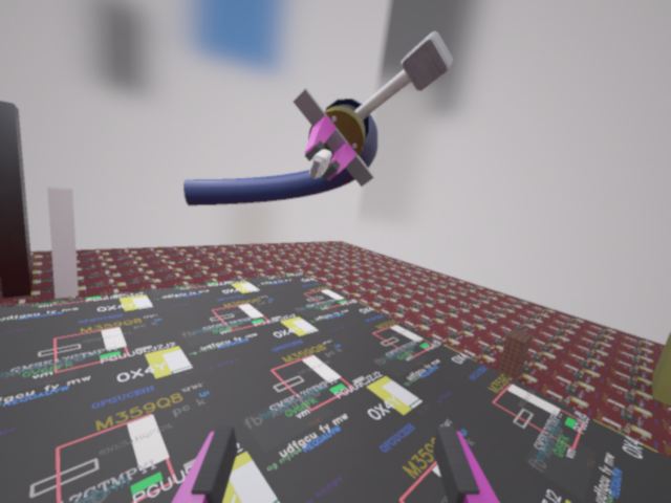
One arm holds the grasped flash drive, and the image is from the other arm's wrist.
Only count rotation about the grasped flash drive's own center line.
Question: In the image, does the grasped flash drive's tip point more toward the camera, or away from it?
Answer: Toward

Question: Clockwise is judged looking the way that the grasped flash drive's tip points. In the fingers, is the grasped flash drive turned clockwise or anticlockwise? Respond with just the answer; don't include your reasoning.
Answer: Clockwise
